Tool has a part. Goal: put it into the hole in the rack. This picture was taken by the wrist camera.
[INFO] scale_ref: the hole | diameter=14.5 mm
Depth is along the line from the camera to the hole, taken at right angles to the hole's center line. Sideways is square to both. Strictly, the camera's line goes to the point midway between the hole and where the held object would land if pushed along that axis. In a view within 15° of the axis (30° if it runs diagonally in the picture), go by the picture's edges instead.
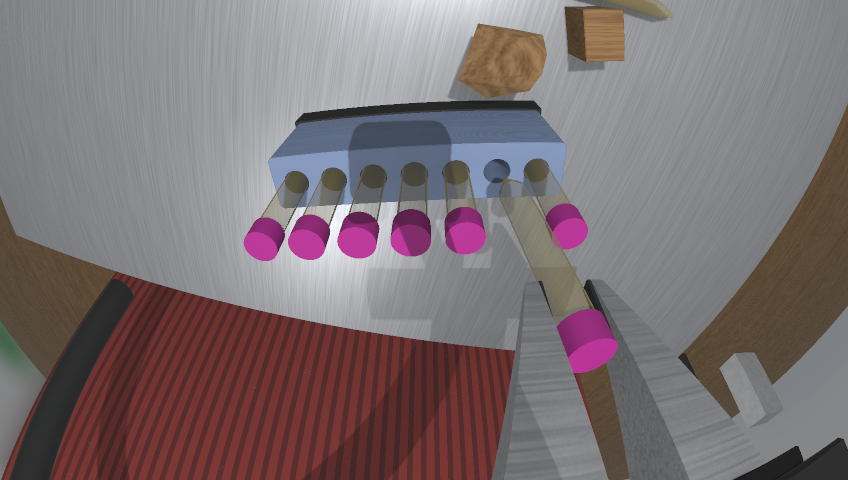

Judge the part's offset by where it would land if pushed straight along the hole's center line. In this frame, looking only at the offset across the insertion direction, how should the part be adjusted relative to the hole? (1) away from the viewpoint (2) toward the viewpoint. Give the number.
1
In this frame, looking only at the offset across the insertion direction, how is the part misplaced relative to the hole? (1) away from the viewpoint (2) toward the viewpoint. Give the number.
2
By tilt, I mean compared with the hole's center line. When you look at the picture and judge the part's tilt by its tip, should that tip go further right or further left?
The tip should go further right.
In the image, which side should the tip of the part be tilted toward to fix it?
Right
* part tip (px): (506,181)
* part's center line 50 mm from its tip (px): (539,243)
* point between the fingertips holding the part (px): (562,285)
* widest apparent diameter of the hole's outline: 27 px
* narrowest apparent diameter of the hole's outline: 24 px
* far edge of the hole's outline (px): (501,182)
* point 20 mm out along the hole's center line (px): (503,190)
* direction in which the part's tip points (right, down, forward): [-0.07, -0.58, 0.81]
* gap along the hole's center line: 16.4 mm
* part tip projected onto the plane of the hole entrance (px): (500,166)
